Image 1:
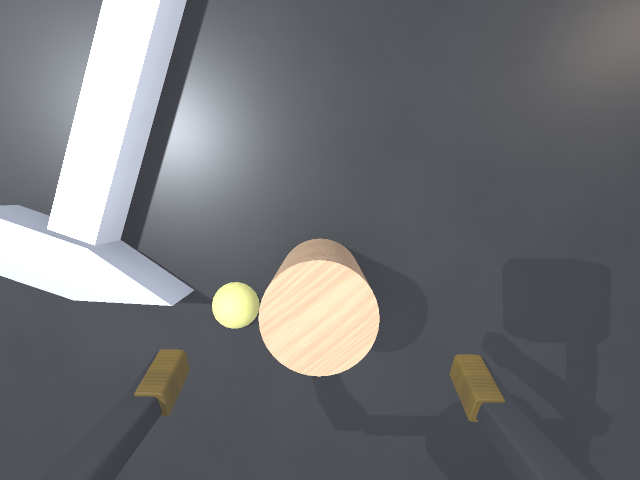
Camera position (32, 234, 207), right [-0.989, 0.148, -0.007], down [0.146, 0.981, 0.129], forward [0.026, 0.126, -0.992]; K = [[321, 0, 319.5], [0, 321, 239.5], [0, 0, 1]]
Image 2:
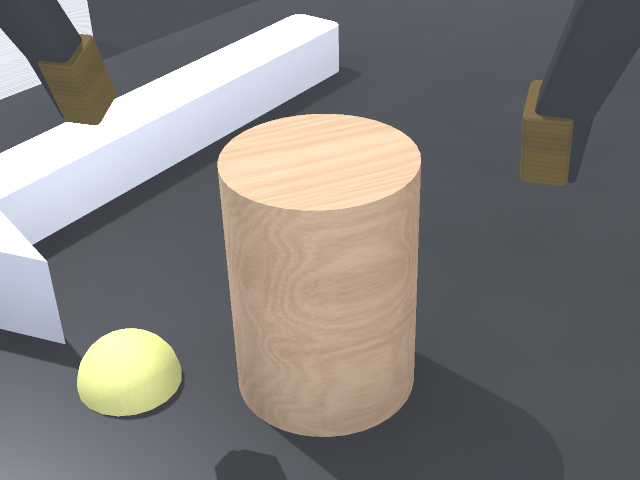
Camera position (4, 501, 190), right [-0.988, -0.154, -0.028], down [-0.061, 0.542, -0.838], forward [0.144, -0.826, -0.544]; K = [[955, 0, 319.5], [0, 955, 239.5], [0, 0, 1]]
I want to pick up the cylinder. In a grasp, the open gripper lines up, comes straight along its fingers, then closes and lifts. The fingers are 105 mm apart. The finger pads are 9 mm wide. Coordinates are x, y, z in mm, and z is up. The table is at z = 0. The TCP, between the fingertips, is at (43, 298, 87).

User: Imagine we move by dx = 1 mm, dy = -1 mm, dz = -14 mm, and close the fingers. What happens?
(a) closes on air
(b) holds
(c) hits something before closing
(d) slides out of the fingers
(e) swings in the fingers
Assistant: d

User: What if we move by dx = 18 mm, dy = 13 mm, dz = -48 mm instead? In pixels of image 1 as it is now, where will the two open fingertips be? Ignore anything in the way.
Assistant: (196, 342) and (385, 346)

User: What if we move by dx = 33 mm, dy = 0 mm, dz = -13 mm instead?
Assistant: (126, 356) and (365, 360)

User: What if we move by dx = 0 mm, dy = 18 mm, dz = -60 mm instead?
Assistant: (236, 337) and (413, 340)

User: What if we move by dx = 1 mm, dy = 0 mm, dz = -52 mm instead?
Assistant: (225, 313) and (413, 316)
